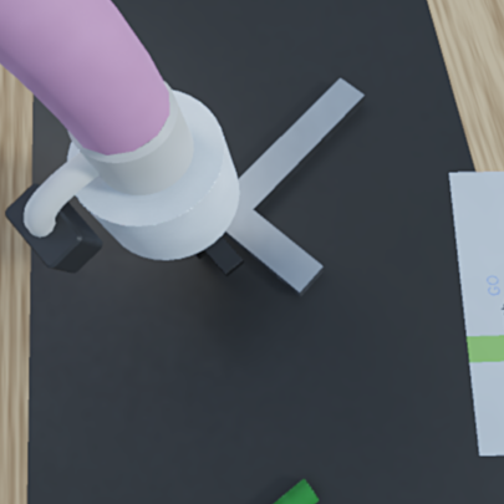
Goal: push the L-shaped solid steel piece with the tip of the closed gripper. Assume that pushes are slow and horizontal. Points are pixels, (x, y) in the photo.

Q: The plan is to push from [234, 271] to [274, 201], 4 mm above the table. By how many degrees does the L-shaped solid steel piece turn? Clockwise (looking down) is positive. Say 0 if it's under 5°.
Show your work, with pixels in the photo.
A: In the photo, it goes mostly up.
The center of mass is at [284, 183].
The push's line passes through the center of mass.
Pushing up, through the center of mass, slides it with almost no turn.
Answer: 0
